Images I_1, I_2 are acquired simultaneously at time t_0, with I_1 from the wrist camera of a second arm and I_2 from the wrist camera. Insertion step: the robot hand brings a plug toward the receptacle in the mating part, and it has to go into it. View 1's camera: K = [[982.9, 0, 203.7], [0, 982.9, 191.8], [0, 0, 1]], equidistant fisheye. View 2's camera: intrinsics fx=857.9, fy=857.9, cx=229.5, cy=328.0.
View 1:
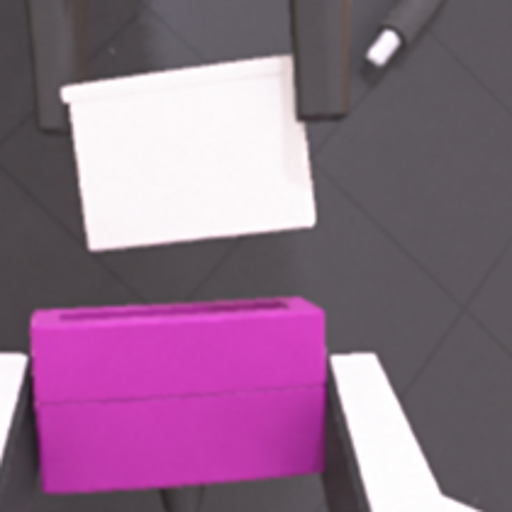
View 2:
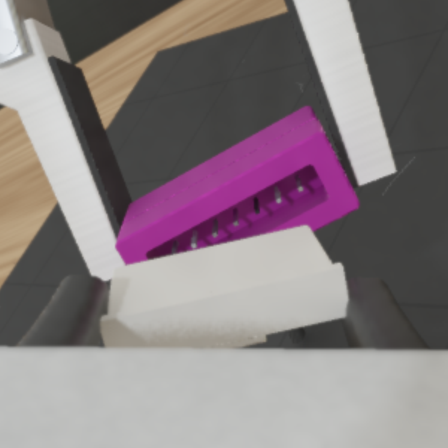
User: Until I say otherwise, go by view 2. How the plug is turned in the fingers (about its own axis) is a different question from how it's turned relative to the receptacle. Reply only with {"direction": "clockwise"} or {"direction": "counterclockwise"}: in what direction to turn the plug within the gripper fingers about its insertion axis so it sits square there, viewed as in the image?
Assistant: {"direction": "clockwise"}

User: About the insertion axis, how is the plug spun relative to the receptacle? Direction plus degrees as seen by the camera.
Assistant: CW 18°

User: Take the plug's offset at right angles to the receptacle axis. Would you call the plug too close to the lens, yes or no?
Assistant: No

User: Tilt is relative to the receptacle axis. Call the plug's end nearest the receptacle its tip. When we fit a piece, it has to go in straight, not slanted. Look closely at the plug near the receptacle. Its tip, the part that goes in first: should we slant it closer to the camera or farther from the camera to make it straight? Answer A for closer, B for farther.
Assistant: A

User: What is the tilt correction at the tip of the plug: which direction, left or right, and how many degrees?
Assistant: Right, 4°

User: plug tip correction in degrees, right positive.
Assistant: 4

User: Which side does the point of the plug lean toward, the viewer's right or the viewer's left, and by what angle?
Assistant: The viewer's left, 4°

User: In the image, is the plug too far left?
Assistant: Yes

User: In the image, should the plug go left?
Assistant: No
